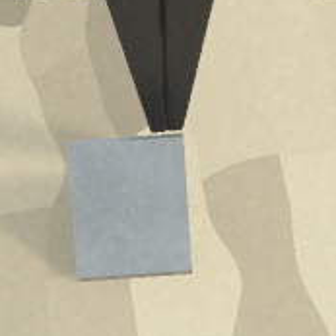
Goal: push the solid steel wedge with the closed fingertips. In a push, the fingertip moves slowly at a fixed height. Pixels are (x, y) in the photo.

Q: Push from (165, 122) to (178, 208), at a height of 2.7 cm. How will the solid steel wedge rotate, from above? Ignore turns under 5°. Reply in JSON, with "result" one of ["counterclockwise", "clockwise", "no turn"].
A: {"result": "clockwise"}
